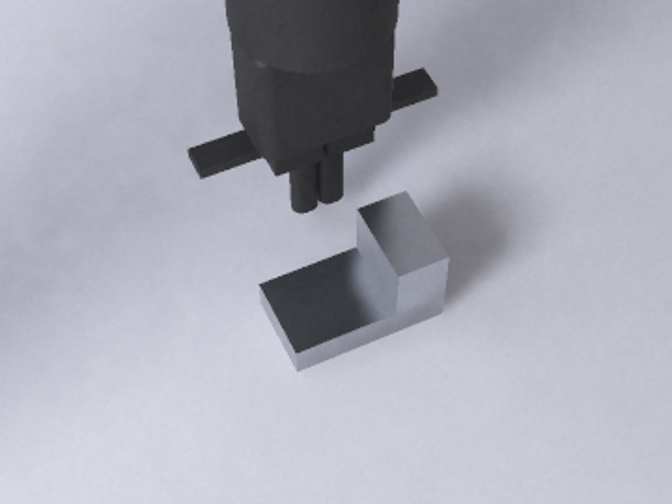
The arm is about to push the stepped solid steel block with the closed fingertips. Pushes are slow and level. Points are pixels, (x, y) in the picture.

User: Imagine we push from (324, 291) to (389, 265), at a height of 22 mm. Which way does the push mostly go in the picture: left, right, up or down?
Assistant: right

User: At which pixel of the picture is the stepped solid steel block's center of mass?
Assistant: (370, 281)

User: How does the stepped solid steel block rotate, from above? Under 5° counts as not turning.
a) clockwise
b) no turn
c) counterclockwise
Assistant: b
